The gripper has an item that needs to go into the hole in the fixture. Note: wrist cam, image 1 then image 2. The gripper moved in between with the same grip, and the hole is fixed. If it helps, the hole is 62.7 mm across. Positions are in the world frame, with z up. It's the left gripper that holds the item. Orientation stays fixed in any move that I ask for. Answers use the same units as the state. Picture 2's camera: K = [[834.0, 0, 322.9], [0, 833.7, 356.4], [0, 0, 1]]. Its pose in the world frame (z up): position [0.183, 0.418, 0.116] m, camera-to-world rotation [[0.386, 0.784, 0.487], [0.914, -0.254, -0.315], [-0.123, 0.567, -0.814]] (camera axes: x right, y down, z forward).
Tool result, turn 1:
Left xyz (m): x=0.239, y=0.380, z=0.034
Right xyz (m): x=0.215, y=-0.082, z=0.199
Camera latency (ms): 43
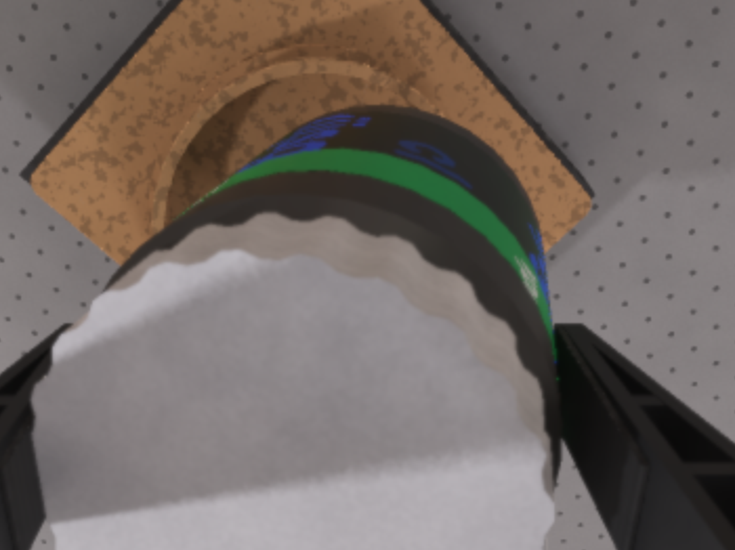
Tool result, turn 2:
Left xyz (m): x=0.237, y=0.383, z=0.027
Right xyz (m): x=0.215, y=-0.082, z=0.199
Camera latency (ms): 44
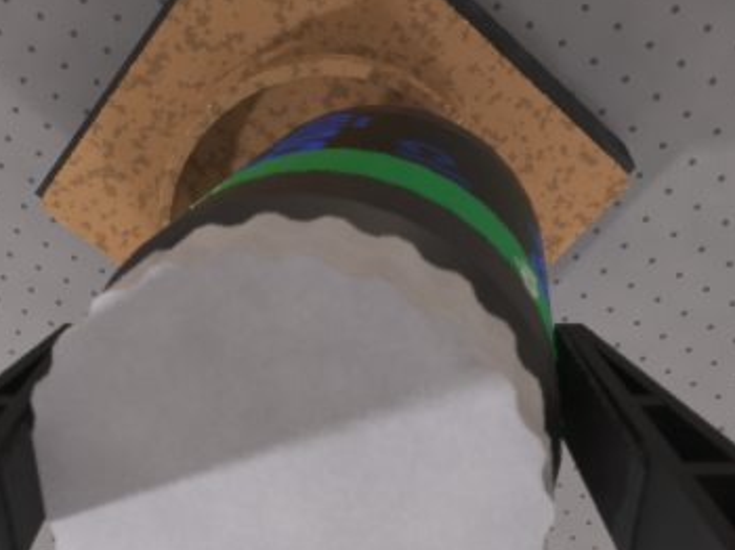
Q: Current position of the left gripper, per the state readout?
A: x=0.237, y=0.383, z=0.027

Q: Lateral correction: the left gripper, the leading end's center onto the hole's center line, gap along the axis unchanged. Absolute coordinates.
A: x=0.234, y=0.374, z=0.028

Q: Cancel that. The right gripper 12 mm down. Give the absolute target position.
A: x=0.215, y=-0.082, z=0.187
